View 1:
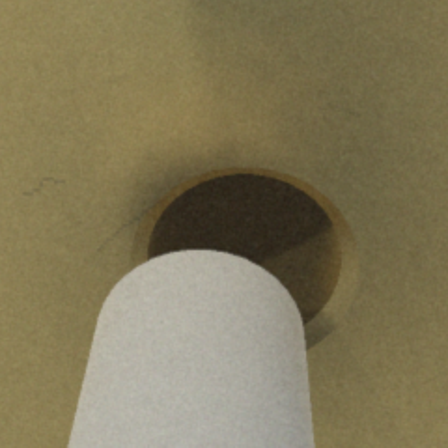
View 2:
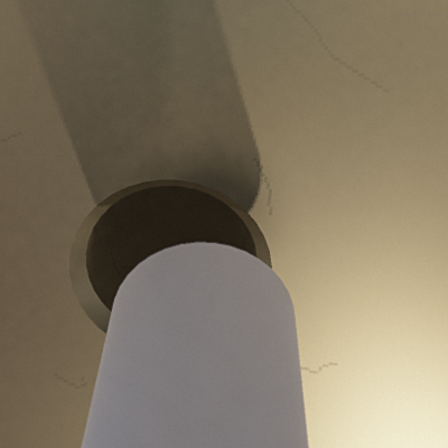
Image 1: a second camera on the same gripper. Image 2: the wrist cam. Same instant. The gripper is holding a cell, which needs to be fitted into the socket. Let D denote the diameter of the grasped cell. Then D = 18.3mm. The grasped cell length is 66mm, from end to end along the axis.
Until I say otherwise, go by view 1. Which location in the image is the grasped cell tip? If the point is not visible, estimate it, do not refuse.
[200, 337]
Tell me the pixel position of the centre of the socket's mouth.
[244, 270]
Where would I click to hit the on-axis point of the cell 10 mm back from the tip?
[194, 419]
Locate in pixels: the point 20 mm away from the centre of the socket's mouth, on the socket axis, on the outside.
[243, 419]
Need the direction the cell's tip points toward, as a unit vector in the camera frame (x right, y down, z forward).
[0.00, -0.31, 0.95]
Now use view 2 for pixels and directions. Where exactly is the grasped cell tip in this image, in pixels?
[203, 320]
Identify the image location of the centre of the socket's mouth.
[170, 270]
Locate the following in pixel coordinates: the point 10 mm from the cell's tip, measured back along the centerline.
[199, 392]
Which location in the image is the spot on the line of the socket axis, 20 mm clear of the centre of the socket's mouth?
[153, 403]
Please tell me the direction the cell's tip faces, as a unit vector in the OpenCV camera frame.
[0.01, -0.30, 0.95]
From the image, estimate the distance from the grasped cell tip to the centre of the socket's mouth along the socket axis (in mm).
9
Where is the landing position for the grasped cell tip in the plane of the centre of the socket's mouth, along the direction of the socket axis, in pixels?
[206, 269]
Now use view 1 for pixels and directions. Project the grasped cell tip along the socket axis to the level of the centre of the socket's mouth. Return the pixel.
[204, 279]
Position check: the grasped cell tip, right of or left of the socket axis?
left
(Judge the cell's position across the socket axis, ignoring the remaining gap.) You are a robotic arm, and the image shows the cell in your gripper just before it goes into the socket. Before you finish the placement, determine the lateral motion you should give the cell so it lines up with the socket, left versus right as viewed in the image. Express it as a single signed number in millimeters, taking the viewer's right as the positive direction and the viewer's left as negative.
+4 mm
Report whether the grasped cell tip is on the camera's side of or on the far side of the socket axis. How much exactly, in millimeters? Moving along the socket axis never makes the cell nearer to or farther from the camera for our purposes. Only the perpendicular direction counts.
1 mm to the far side
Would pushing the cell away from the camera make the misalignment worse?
Yes
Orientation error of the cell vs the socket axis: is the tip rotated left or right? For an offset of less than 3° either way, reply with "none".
none
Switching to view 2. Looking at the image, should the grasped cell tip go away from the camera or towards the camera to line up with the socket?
away
